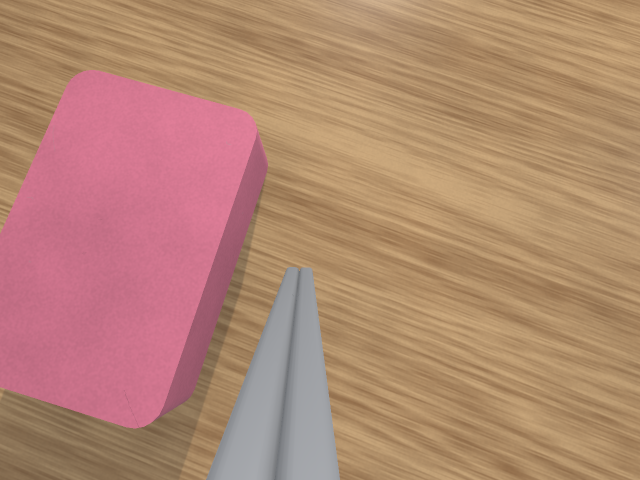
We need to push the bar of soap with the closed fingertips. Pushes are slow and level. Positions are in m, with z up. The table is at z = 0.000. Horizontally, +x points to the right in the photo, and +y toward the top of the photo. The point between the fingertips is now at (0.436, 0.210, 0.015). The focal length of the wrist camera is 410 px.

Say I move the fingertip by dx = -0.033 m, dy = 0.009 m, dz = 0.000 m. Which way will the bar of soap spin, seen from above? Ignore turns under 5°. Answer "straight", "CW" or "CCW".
straight
